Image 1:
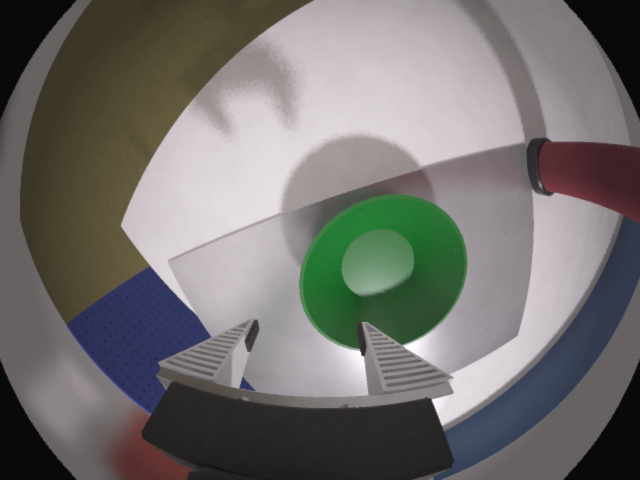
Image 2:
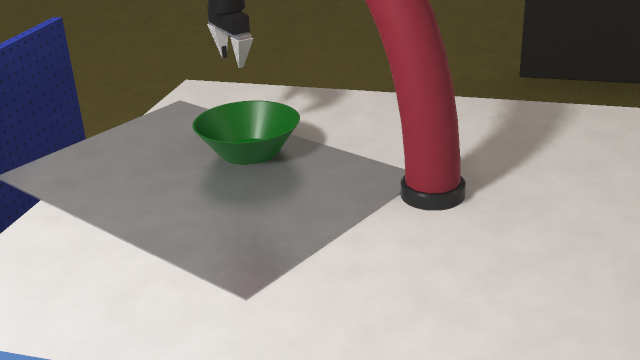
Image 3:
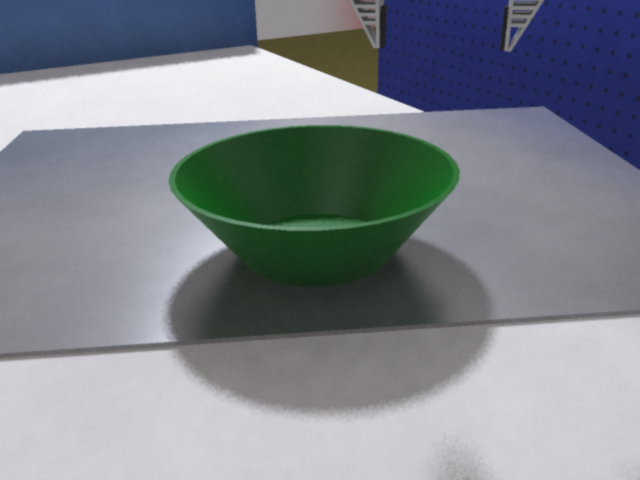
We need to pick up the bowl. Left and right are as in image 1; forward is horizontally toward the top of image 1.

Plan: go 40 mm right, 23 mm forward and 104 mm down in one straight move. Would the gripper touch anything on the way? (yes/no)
yes
